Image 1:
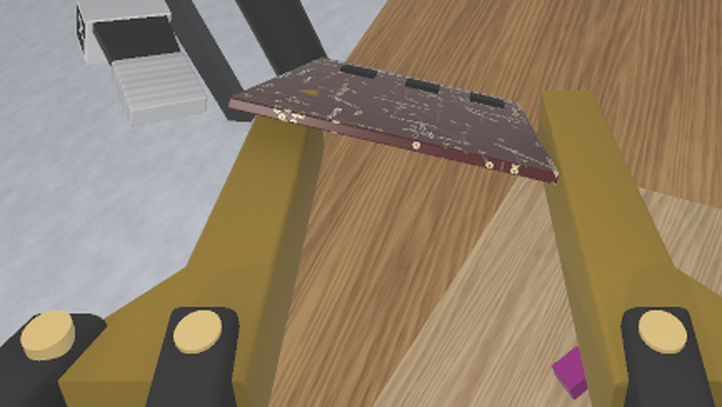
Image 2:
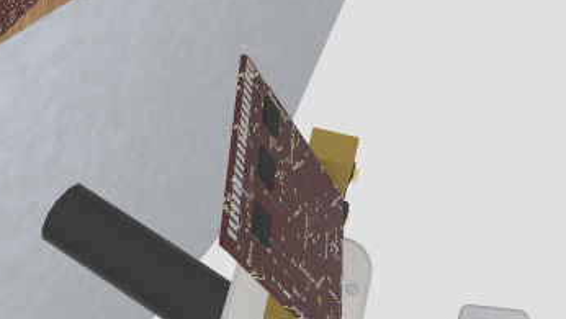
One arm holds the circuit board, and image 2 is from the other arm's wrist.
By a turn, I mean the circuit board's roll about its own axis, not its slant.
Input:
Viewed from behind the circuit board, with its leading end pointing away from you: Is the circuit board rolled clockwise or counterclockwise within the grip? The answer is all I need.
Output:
Clockwise
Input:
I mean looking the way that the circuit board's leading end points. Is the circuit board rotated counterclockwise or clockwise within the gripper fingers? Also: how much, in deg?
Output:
Clockwise, 12.6°
